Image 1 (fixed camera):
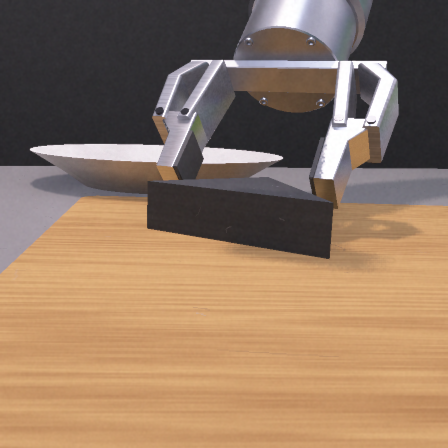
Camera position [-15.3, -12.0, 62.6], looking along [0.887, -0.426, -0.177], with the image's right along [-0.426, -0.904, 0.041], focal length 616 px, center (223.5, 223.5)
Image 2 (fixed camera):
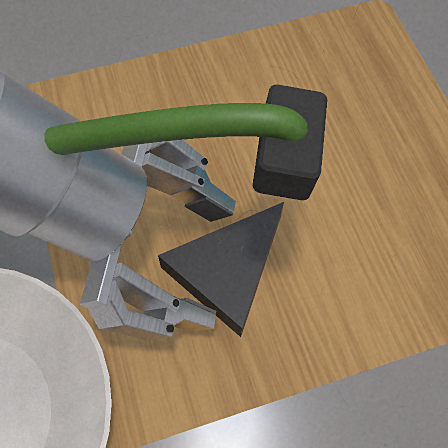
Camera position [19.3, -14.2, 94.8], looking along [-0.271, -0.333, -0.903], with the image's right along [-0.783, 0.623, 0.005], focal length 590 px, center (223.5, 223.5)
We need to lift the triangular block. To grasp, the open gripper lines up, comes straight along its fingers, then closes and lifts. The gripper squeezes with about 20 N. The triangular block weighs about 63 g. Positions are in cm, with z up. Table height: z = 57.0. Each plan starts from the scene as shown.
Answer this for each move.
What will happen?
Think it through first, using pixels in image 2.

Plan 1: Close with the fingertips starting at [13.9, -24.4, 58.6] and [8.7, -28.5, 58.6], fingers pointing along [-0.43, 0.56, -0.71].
Open fingertips: [187, 307] and [212, 216]
Their height above the table: 1.6 cm
Way in: clear.
The fingers overlap it by 2.0 cm from their tips.
They meet a corner or a slope.
That's too steep for friction to hold.
Answer: It slips out of the fingers as they lift.

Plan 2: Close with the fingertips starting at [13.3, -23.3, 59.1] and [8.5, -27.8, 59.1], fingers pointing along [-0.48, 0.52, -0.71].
Open fingertips: [204, 312] and [221, 219]
Their height above the table: 2.1 cm
Way in: clear.
The fingers overlap it by 1.3 cm from their tips.
They meet a corner or a slope.
That's too steep for friction to hold.
Answer: It slips out of the fingers as they lift.
